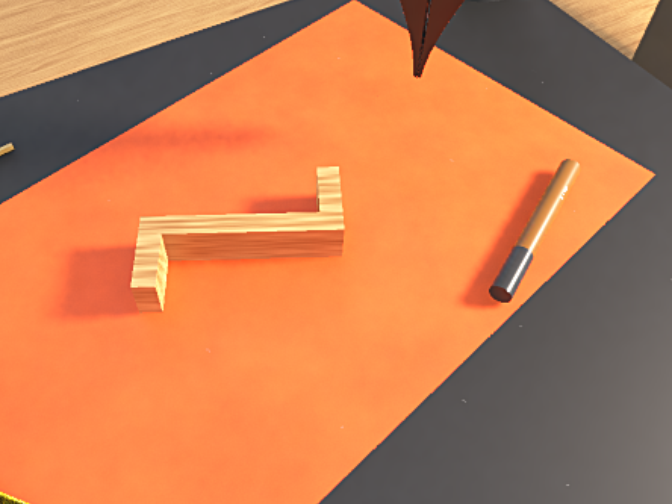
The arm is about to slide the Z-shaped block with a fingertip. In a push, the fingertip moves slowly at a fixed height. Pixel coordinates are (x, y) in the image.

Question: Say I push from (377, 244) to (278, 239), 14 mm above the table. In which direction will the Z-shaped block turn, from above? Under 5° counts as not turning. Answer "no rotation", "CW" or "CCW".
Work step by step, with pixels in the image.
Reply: In the image, it goes mostly left.
The center of mass is at (242, 236).
The push's line passes through the center of mass.
Pushing left, through the center of mass, slides it with almost no turn.
Answer: no rotation
